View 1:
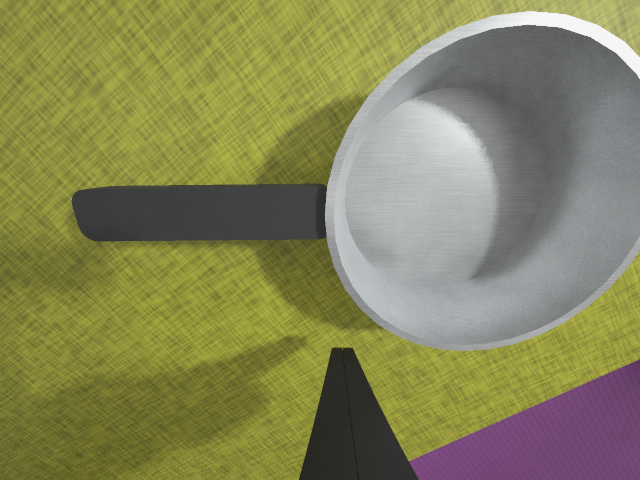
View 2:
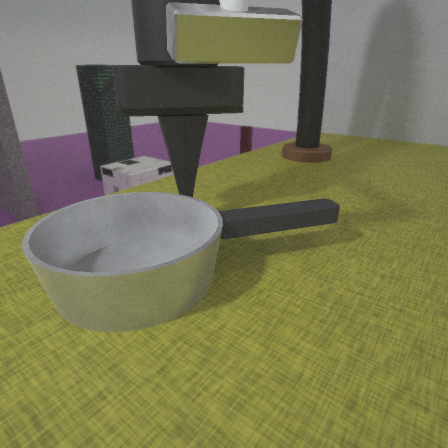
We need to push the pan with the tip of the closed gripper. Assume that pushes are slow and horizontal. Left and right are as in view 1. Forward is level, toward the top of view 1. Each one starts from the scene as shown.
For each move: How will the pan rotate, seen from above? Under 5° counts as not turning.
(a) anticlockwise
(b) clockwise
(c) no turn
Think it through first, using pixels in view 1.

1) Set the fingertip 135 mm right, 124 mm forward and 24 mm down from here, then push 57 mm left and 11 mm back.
Center of mass: (439, 202)
Path: (621, 111) to (500, 135)
Looking along the push, its line passes 26 mm right of the center of mass.
Pushing on the right turns it counterclockwise.
Answer: a

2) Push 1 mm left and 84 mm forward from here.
Center of mass: (439, 202)
Path: (342, 351) to (344, 199)
Looking along the push, its line passes 48 mm left of the center of mass.
Pushing on the left turns it clockwise.
Answer: b

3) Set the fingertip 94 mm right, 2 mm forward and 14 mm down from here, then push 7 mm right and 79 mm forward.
Center of mass: (439, 202)
Path: (496, 332) to (542, 201)
Looking along the push, its line passes 53 mm right of the center of mass.
Pushing on the right turns it counterclockwise.
Answer: a

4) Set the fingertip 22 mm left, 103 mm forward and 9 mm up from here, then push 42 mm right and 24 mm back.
Center of mass: (439, 202)
Path: (296, 155) to (396, 214)
Looking along the push, its line passes 15 mm right of the center of mass.
Pushing on the right turns it counterclockwise.
Answer: a

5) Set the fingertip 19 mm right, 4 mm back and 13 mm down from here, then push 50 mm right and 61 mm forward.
Center of mass: (439, 202)
Path: (371, 341) to (471, 246)
Looking along the push, its line passes 31 mm right of the center of mass.
Pushing on the right turns it counterclockwise.
Answer: a
